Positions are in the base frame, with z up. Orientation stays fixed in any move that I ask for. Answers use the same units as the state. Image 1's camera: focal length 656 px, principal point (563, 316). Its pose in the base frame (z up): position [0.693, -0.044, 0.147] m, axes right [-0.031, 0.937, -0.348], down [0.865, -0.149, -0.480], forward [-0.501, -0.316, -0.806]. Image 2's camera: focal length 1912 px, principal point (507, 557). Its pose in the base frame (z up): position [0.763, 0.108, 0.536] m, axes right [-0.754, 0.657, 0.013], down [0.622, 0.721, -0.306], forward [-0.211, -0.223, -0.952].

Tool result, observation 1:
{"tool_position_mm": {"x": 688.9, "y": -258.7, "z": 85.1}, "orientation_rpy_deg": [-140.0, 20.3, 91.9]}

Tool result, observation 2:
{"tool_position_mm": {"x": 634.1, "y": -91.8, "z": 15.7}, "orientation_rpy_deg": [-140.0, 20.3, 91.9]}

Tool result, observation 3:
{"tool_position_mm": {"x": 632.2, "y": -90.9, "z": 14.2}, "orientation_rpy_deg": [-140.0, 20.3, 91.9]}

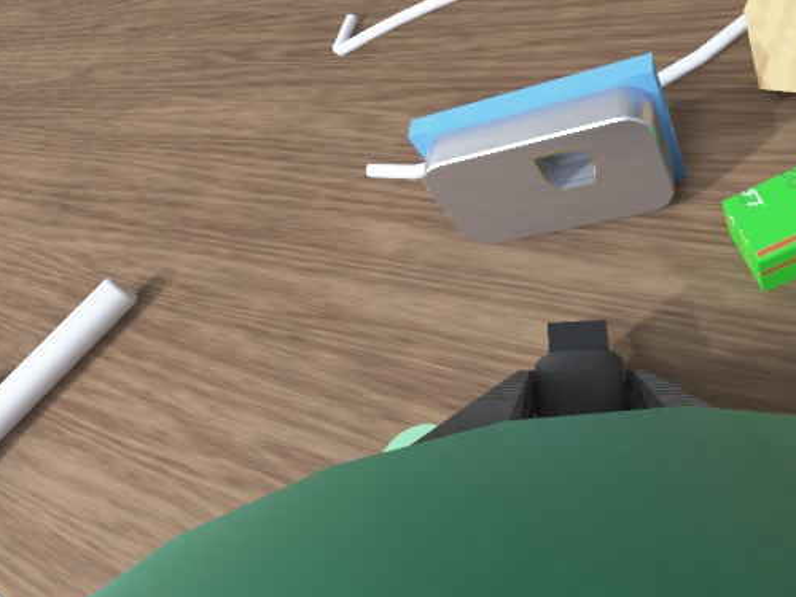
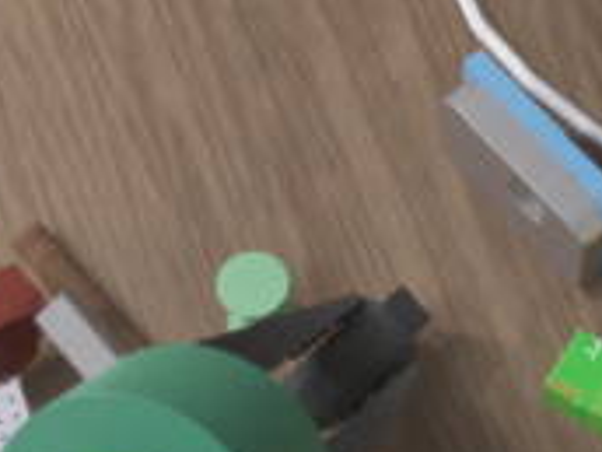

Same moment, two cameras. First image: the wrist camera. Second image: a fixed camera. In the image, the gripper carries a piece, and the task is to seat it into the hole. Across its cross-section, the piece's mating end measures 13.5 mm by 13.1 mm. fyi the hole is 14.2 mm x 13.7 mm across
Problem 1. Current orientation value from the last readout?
[-140.0, 20.3, 91.9]

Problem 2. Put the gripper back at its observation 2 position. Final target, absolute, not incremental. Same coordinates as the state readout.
{"x": 634.1, "y": -91.8, "z": 15.7}
